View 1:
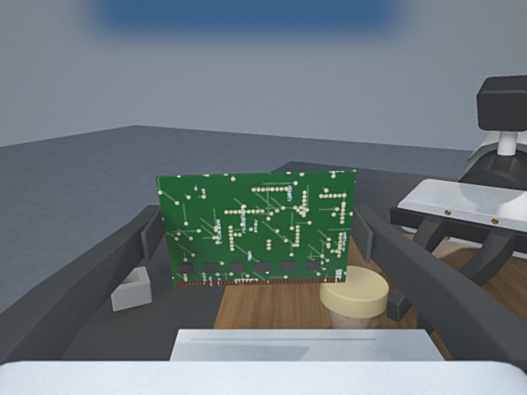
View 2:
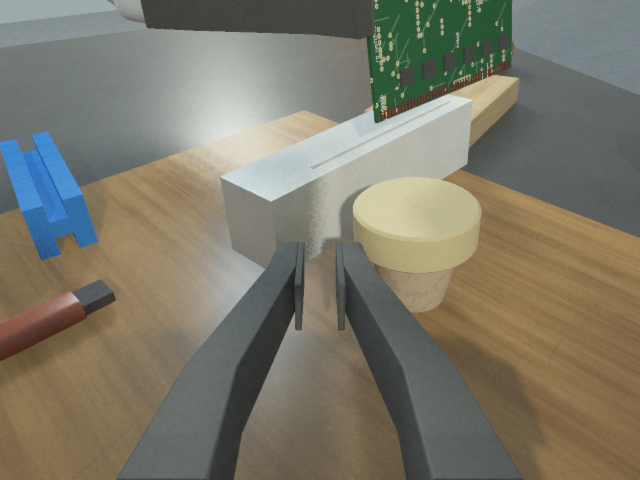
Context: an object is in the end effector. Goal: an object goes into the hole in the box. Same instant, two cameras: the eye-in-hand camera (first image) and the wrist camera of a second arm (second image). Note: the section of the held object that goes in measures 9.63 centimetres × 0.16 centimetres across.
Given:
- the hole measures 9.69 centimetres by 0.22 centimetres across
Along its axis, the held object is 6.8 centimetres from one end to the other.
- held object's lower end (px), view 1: [259, 284]
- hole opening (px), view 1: [284, 339]
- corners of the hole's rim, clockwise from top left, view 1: [195, 338], [372, 338], [373, 340], [194, 340]
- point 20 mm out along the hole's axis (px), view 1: [285, 306]
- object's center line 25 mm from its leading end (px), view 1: [258, 247]
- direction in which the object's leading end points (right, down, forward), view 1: [0.03, 0.89, 0.46]
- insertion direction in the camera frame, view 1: [0.00, 0.94, 0.33]
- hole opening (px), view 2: [388, 131]
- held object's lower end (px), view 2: [450, 92]
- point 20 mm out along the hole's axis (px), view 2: [388, 87]
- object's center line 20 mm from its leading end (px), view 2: [449, 42]
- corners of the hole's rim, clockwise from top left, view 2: [313, 166], [446, 102], [450, 102], [317, 167]
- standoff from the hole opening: 18.9 mm
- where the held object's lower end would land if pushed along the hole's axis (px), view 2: [447, 134]
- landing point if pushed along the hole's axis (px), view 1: [259, 312]
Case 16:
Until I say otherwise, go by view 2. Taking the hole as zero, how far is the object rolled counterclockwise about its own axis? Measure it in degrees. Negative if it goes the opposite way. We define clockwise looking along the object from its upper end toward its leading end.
0
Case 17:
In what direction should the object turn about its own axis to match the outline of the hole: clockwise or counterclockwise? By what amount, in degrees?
0°
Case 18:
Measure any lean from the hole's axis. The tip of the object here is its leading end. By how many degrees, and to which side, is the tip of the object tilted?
5° to the right
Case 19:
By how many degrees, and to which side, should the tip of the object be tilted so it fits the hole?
5° to the left
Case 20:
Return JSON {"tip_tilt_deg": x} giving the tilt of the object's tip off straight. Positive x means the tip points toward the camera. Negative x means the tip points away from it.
{"tip_tilt_deg": 6}
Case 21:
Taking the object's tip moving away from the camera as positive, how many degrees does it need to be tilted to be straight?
6°
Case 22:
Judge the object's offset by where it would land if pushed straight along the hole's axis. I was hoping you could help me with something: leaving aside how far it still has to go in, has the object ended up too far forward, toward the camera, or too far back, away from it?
forward
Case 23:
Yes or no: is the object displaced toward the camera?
Yes
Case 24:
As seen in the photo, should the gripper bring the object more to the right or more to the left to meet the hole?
It should bring it more to the left.
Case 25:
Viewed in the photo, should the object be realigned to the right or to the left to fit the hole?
Left
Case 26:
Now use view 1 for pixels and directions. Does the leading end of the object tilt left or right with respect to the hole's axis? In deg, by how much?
1° right
